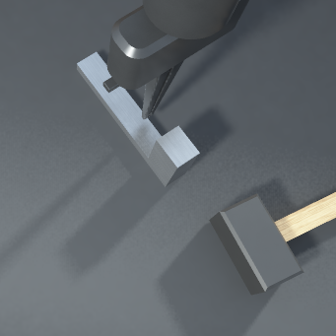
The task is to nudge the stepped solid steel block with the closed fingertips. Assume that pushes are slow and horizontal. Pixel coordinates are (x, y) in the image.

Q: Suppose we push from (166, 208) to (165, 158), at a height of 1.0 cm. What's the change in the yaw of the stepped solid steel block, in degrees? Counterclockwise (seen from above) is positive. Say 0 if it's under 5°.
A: 11
